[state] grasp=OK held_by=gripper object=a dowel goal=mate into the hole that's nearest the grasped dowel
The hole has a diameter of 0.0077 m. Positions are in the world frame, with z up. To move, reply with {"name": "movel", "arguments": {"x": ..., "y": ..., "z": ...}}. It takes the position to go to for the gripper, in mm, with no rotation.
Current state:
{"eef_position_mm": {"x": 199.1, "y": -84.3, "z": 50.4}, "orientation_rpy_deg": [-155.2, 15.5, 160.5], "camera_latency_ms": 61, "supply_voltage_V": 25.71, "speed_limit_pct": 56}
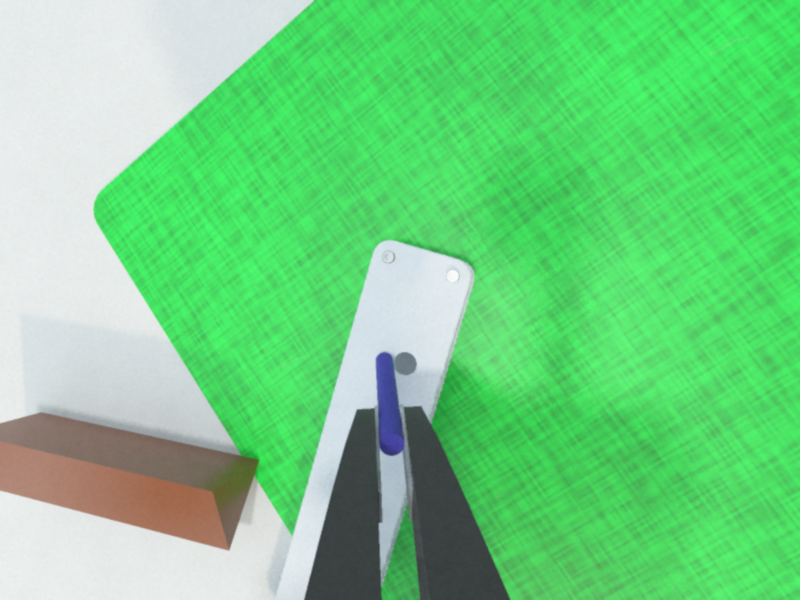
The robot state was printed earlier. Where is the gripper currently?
{"x": 199.1, "y": -84.3, "z": 50.4}
